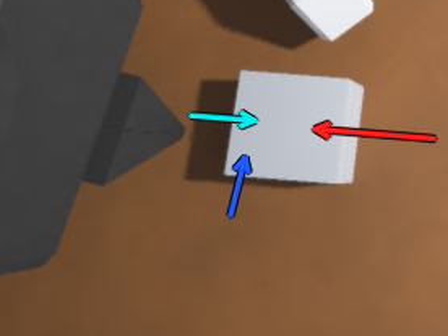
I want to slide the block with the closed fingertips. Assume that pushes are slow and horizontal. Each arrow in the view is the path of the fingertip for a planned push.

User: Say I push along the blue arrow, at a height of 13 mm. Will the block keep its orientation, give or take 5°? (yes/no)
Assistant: no

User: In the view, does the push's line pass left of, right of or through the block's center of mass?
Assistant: Left of it

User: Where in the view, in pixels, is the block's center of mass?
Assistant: (298, 128)

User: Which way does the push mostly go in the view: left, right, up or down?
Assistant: up

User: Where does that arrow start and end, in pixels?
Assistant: From (230, 215) to (245, 157)
